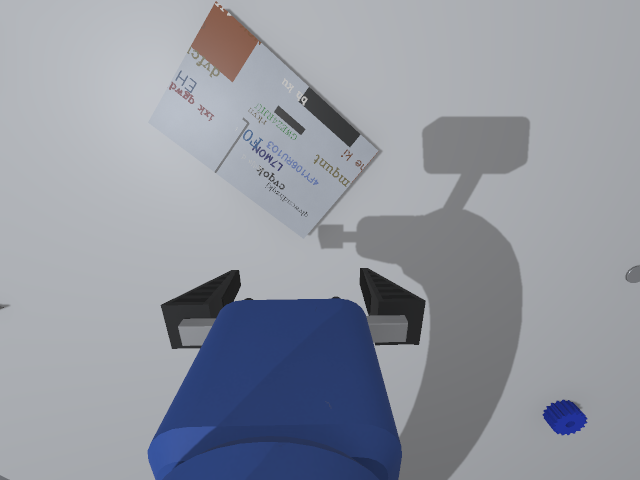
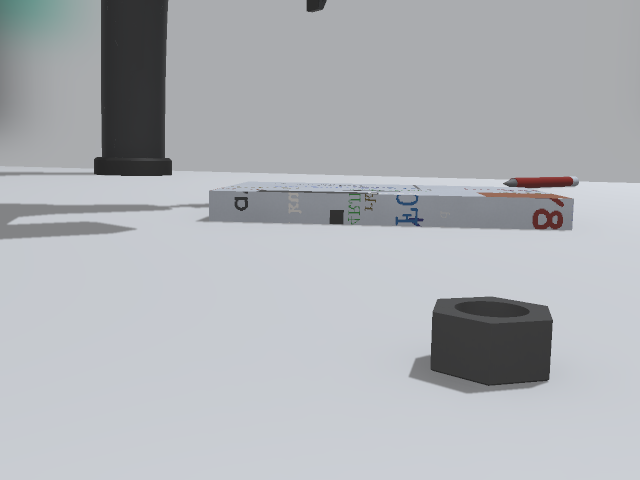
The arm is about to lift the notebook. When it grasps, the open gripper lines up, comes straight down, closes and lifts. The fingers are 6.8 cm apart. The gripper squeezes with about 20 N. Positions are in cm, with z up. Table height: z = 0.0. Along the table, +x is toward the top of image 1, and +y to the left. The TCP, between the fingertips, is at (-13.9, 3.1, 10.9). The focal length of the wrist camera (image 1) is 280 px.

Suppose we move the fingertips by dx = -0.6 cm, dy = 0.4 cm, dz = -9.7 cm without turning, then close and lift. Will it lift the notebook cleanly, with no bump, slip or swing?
No.

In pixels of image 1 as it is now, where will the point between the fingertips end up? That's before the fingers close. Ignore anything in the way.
(300, 230)

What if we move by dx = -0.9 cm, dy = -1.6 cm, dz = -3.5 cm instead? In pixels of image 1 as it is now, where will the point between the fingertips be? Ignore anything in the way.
(326, 263)

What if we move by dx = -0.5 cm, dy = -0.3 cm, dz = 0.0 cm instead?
(304, 283)

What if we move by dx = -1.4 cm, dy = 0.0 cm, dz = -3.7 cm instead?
(303, 268)

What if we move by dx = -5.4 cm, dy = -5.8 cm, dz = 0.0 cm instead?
(391, 350)
